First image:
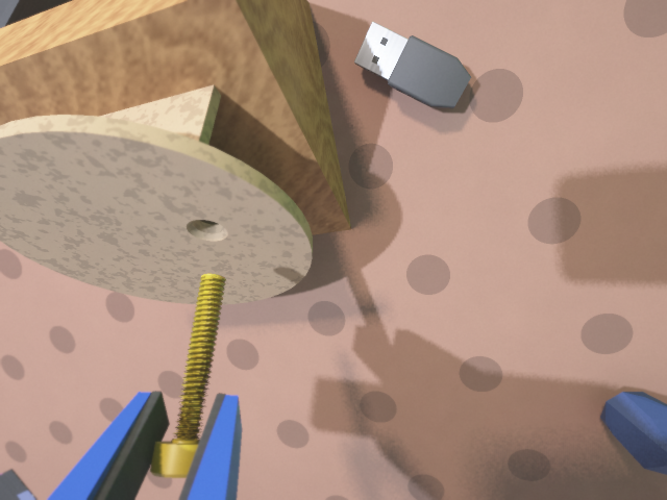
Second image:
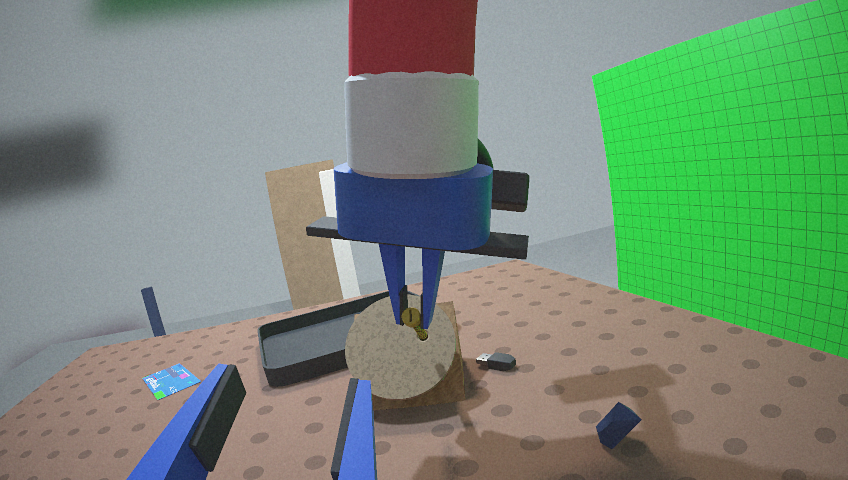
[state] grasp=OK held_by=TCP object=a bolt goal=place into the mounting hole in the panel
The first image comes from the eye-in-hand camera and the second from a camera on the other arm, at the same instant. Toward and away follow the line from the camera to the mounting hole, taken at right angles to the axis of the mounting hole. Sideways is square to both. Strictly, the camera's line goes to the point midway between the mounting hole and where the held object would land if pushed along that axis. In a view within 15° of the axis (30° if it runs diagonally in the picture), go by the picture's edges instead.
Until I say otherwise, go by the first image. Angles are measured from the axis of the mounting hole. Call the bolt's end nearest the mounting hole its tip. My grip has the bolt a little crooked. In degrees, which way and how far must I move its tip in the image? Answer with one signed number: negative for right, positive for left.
-1.8°
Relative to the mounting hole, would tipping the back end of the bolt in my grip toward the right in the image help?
No
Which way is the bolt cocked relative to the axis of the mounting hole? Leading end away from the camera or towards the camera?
Towards
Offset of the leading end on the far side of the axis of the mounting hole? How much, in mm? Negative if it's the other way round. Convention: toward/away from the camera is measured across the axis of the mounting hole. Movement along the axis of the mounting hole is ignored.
2.4
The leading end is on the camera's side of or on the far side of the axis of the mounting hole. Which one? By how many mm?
2.4 mm to the far side
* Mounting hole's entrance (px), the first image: [207, 230]
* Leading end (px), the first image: [213, 277]
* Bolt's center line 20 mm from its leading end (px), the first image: [199, 364]
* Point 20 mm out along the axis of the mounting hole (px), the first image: [189, 308]
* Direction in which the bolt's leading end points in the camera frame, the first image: [0.04, -0.92, 0.40]
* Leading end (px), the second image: [423, 335]
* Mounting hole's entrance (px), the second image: [423, 335]
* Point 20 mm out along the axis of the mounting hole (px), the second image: [418, 324]
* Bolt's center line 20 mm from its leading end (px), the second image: [417, 326]
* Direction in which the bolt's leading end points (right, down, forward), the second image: [0.18, 0.50, 0.84]
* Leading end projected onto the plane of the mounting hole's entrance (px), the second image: [425, 340]
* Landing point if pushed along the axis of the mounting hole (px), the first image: [221, 238]
